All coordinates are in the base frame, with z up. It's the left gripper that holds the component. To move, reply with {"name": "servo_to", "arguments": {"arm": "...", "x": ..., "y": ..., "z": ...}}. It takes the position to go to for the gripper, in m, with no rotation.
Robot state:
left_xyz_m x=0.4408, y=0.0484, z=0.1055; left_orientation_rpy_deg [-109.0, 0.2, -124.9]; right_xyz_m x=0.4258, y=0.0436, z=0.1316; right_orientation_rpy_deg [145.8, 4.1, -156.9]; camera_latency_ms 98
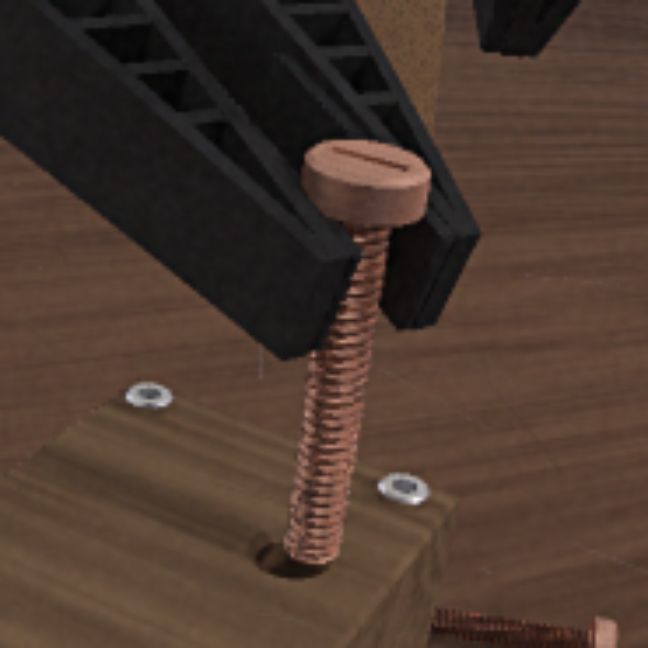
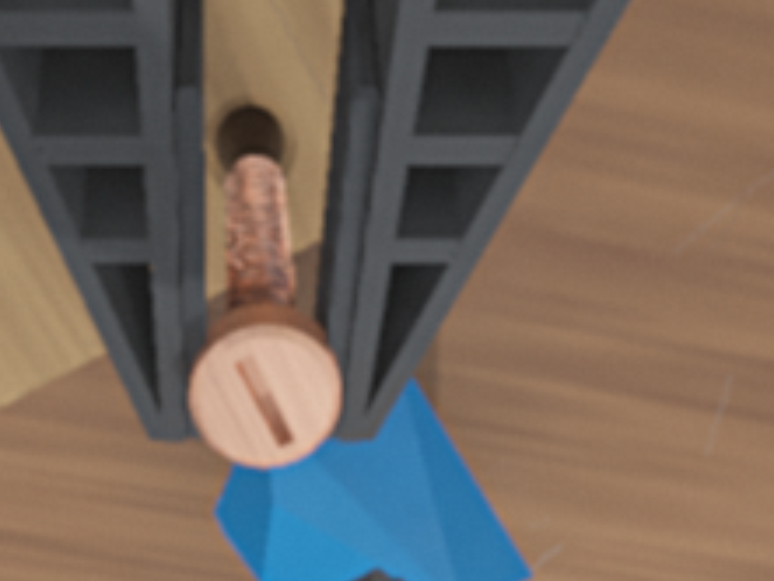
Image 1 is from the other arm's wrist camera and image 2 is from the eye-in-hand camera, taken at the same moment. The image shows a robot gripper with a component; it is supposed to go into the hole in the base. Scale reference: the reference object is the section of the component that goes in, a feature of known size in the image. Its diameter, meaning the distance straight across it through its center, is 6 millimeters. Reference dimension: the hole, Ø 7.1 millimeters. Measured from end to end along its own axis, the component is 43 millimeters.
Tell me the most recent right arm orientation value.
[145.8, 4.1, -156.9]
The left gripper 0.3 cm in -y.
{"name": "servo_to", "arguments": {"arm": "left", "x": 0.4408, "y": 0.0454, "z": 0.1055}}
